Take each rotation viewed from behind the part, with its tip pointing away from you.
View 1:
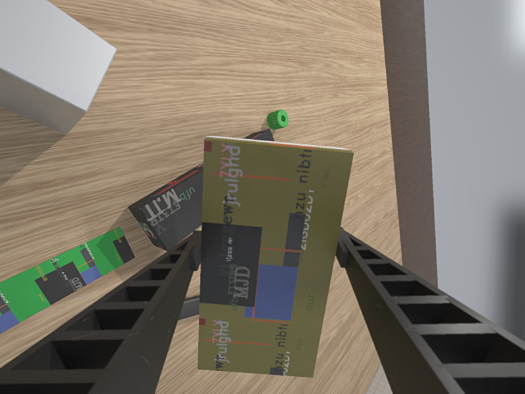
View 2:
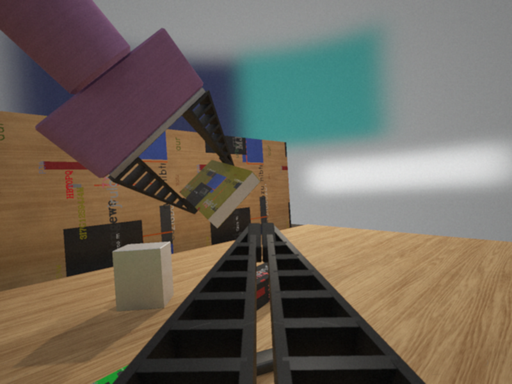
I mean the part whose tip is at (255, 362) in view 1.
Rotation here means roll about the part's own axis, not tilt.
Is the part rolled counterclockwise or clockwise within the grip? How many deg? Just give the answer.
0.4° counterclockwise
